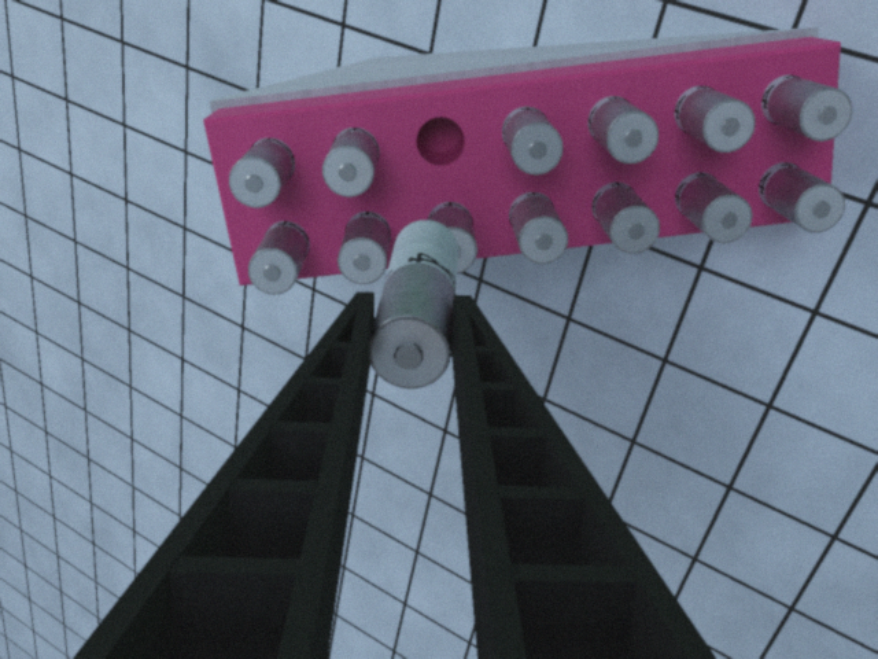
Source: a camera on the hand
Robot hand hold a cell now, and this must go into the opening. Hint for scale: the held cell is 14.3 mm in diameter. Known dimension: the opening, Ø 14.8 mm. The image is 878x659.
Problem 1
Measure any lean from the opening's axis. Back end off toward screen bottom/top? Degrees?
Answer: Toward screen bottom, 3°

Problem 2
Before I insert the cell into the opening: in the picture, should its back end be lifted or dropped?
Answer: Lifted

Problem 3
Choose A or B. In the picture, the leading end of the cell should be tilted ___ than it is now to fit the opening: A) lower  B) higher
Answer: A

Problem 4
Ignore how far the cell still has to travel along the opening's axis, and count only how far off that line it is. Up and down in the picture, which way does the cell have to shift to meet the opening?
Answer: Up

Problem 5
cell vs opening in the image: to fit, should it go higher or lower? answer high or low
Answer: high

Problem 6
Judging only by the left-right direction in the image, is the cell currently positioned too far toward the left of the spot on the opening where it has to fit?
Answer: Yes

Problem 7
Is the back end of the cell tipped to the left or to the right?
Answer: left

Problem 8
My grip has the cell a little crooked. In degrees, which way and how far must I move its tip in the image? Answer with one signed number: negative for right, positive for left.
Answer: 4°

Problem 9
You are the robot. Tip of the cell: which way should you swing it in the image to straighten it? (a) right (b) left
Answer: b
